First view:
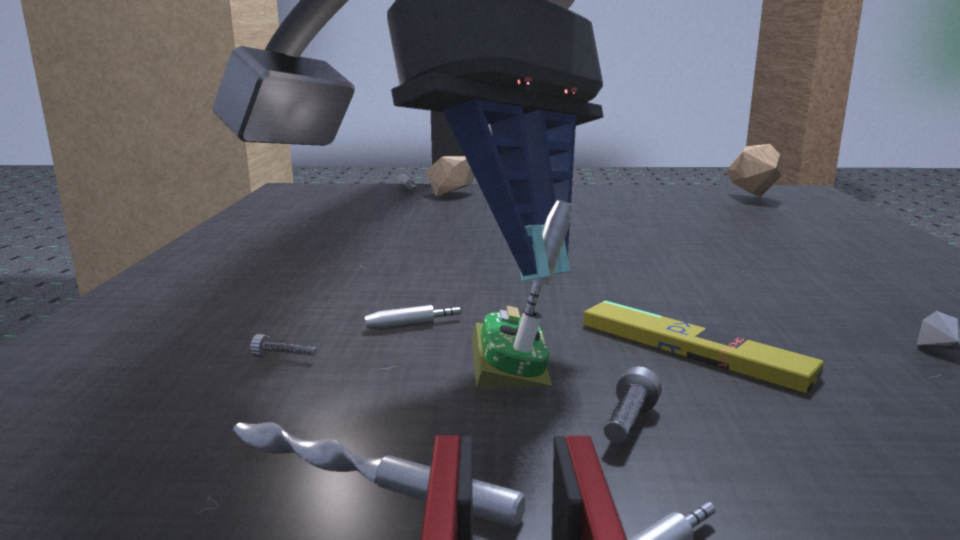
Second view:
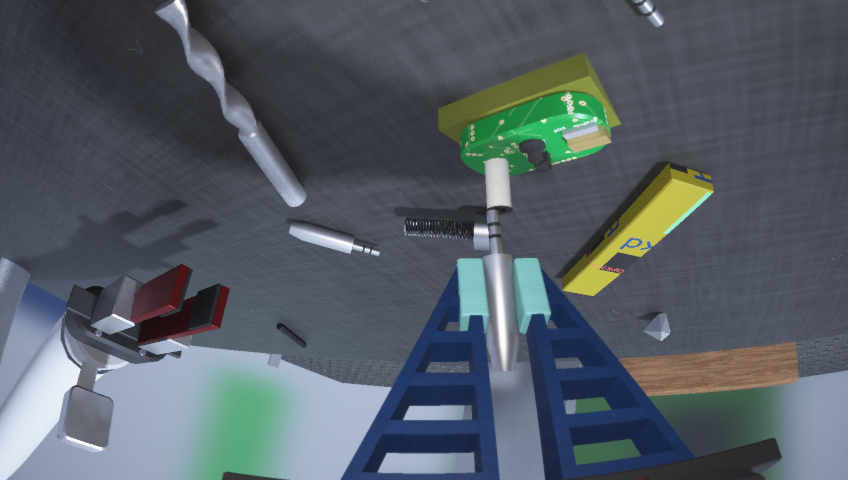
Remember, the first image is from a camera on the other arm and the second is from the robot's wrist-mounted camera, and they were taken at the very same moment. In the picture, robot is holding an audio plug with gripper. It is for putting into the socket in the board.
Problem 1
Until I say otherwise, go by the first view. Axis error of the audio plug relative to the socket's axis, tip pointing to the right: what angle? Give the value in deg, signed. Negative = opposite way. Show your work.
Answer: Tip at [528, 313]
30 mm back along its center line: [551, 241]
If it were straight, that would be at [550, 241]
The difference has a component of 1.4 px to the right
At about 2.68 px/mm, that's 1.4 / 2.68 = 0.5 mm
Its tail end leans asin(0.5 / 30) = 1° that way, so its tip points to the left
Final answer: -1
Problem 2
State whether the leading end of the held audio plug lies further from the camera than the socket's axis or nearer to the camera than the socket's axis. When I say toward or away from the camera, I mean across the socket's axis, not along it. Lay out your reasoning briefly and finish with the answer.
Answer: The first view: tip at [528, 313], socket at [532, 314]
The second view: tip at [492, 210], socket at [499, 210]
Let g be the gap along the axis, d the offset away from the first view's camera, and s the offset to the right in the first view
s ≈ -1.6 mm
In the first view it looks -0.4 mm out along the axis: 0.94 g + 0.34 d = -0.4
In the second view it looks -2.0 mm across the axis (right is positive): 0.96 d + 0.28 s = -2.0
Solving: g = 0.2 mm, d = -1.6 mm
Final answer: nearer
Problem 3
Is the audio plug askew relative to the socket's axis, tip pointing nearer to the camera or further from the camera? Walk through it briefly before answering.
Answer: Tip at [528, 313]
30 mm back along its center line: [551, 241]
If it were straight, that would be at [550, 241]
The difference has a component of 0.7 px further from the camera
At about 0.62 px/mm, that's 0.7 / 0.62 = 1.1 mm
Its tail end leans asin(1.1 / 30) = 2° that way, so its tip points nearer to the camera
Final answer: nearer
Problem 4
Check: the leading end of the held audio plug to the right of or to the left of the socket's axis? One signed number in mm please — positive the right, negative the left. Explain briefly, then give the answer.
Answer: Tip at [528, 313], socket at [532, 314]
Gap along the axis ≈ 0.2 mm
Pushed straight in, it lands at [528, 314]
Its miss has a component of 4.1 px to the left
Scale that way ≈ 2.59 px/mm
Offset = 4.1 / 2.59 = 1.6 mm
Final answer: -1.6
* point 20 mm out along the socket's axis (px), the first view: [546, 266]
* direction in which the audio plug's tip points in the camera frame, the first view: [-0.27, 0.92, 0.26]
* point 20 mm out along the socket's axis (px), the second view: [502, 278]
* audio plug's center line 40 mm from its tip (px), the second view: [503, 351]
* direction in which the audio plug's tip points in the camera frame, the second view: [-0.04, -0.96, 0.28]
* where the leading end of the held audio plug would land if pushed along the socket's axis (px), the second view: [492, 209]
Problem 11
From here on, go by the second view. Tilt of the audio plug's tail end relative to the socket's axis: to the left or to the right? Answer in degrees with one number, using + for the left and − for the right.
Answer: -2
